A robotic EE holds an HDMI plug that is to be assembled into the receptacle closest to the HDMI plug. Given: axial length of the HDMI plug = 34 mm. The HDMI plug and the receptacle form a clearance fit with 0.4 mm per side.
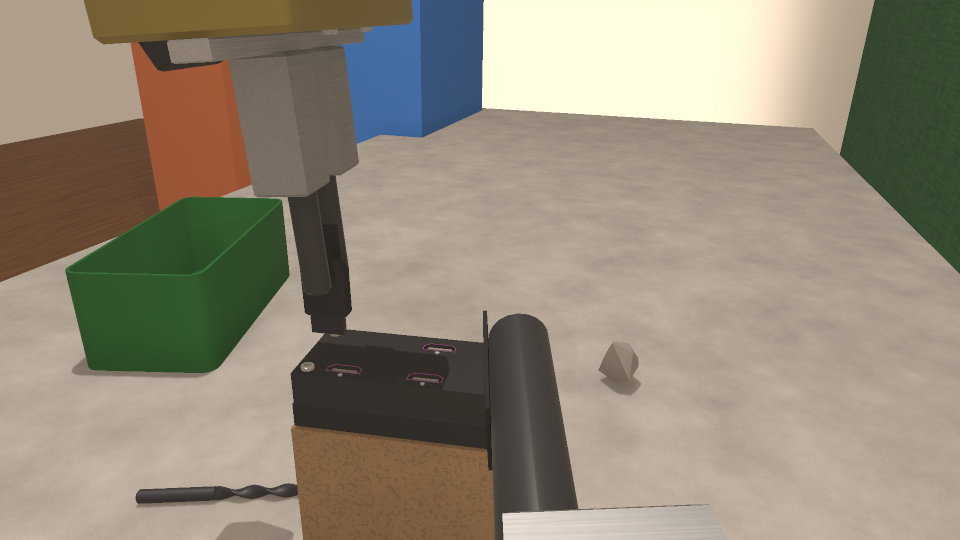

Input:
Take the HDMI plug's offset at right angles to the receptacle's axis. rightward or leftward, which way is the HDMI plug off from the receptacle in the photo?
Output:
leftward

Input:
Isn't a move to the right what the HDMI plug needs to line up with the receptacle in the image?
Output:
Yes

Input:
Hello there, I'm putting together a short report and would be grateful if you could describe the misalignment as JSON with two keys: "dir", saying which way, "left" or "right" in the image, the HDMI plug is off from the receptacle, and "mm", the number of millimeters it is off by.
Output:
{"dir": "left", "mm": 5}

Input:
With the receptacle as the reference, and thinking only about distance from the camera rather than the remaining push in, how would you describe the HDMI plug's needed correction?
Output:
Further from the camera

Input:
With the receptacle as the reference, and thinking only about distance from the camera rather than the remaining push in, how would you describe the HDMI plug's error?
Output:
Closer to the camera than the target
